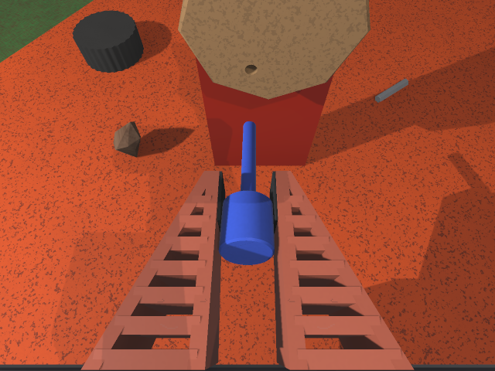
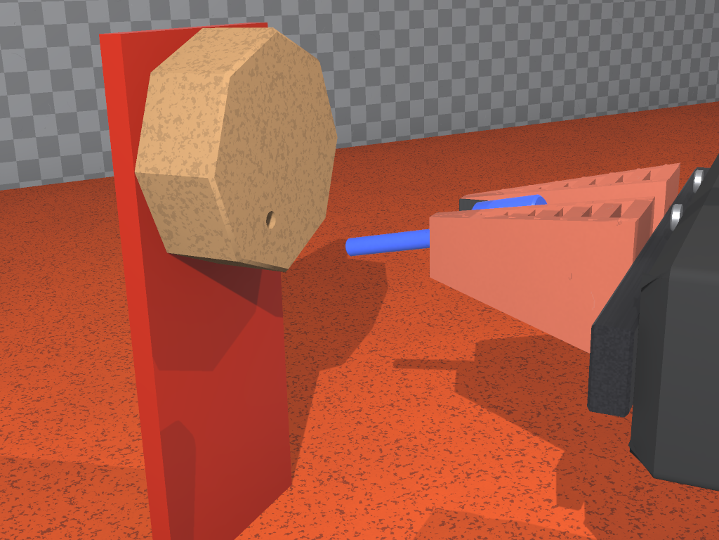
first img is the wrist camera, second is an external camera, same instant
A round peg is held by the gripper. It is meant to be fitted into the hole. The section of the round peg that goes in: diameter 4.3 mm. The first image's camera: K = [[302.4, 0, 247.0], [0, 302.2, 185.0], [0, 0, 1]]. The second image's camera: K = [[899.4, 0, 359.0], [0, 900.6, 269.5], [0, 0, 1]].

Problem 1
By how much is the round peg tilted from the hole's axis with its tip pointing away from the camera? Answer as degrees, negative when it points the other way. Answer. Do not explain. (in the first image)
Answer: +11.8
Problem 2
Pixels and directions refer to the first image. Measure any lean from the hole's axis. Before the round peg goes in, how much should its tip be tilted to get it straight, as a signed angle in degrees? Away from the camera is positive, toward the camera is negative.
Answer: -11.8°
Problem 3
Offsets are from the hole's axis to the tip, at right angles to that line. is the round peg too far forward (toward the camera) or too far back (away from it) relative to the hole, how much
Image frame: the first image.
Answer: too far back, 4.6 mm
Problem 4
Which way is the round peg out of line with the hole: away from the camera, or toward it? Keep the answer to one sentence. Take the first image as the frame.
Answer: It is out of line away from the camera.
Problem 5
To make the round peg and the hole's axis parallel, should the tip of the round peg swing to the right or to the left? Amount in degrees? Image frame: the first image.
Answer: Left, 1.0°
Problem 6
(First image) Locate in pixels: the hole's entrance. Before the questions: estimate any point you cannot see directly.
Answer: (251,69)
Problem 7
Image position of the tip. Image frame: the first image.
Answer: (249,125)
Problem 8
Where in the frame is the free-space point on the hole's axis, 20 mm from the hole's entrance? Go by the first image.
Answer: (251,111)
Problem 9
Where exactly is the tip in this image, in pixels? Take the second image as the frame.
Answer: (349,247)
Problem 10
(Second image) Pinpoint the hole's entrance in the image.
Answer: (271,220)
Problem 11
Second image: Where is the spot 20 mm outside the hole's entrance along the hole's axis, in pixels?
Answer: (342,227)
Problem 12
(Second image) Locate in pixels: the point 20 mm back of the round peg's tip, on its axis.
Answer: (424,239)
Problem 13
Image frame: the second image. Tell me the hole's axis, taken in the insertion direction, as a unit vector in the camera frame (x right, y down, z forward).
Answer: [-0.90, -0.11, 0.43]
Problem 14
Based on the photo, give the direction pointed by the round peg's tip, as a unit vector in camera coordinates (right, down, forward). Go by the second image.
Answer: [-0.87, 0.08, 0.49]
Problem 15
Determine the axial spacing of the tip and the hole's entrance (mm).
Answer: 22.0 mm
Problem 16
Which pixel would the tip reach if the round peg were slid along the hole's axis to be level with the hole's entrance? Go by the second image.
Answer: (270,238)
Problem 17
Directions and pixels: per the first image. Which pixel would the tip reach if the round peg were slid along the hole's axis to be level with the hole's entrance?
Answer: (249,79)
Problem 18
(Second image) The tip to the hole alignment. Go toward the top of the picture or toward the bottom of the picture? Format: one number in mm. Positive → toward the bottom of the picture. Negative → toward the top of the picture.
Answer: -4.6
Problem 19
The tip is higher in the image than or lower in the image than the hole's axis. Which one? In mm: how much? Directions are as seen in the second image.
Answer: Lower, 4.6 mm
